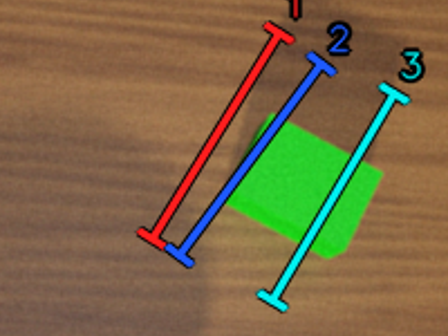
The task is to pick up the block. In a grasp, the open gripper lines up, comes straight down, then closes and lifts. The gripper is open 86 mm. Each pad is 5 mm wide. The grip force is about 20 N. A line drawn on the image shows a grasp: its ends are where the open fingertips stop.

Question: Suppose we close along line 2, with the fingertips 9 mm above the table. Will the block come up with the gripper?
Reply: Yes
